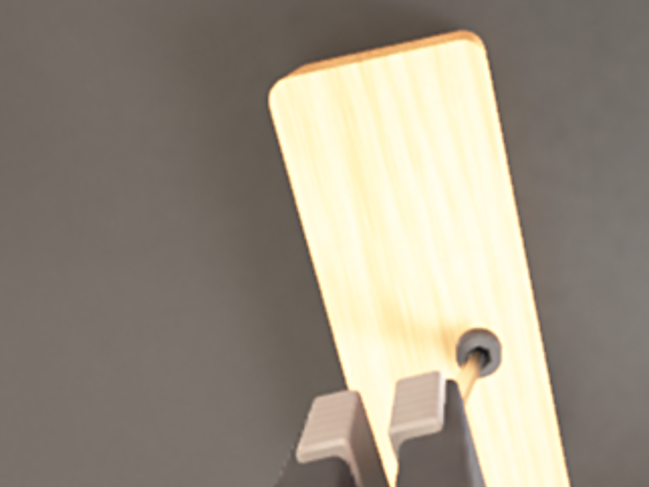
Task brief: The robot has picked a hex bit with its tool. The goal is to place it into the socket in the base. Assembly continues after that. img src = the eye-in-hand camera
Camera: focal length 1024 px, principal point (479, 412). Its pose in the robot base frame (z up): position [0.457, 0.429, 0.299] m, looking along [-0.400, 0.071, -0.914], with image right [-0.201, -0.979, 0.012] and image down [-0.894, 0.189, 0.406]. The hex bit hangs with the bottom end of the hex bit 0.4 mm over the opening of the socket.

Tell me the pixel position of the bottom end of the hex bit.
(475, 358)

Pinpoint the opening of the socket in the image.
(479, 357)

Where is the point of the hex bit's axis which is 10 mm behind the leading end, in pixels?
(467, 376)

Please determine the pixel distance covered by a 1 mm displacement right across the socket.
5.8

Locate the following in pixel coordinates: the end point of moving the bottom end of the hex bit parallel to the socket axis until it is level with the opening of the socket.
(475, 357)

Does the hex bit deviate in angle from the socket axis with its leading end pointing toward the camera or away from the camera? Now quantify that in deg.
Away, 4.6°

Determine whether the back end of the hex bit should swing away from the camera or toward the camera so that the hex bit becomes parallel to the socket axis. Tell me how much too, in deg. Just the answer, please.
Away, 4.6°

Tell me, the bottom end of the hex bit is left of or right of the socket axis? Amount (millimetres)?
Left, 0.6 mm

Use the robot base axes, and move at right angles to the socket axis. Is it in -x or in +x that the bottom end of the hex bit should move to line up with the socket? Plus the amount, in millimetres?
-x, 0.1 mm

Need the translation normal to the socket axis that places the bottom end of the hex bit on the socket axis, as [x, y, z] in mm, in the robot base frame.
[-0.1, -0.6, 0.0]

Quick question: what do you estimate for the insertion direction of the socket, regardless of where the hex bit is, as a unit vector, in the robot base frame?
[0.00, 0.00, -1.00]

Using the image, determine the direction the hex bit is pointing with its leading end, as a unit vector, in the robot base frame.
[-0.10, -0.12, -0.99]

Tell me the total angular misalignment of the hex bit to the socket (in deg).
9.3°
